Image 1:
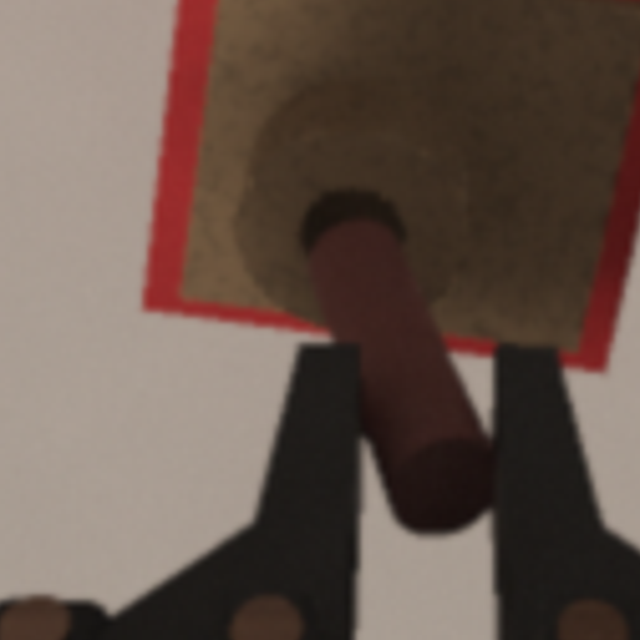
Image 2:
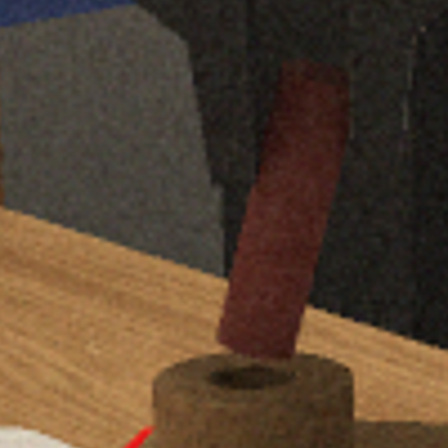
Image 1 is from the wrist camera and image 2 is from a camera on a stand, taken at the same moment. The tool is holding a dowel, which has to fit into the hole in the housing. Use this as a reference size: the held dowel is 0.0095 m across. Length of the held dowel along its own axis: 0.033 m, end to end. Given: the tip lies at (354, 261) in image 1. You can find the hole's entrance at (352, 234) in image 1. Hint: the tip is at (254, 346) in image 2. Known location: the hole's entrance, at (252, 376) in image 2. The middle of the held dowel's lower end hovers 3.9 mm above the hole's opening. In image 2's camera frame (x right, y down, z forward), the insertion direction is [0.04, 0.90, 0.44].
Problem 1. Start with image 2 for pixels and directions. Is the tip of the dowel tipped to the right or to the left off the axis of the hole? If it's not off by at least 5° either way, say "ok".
Left
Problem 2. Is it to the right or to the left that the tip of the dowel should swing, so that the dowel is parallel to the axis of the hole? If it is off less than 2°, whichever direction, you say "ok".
Right
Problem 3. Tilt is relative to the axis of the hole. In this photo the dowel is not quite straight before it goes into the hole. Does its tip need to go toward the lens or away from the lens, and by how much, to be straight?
Toward the lens, 2°
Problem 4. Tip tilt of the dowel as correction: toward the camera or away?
As correction, the tip should be tilted 2° toward the camera.
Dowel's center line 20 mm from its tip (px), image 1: (404, 384)
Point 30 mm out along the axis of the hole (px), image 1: (336, 427)
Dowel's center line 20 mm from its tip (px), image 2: (294, 183)
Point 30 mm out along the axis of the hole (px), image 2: (246, 124)
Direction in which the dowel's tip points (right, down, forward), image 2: [-0.22, 0.86, 0.46]
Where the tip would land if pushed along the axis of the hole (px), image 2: (255, 378)
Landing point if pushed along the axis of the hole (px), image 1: (356, 240)
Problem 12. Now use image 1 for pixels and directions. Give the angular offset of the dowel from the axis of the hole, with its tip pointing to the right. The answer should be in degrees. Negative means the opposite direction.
-15
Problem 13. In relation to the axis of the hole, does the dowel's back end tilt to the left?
No
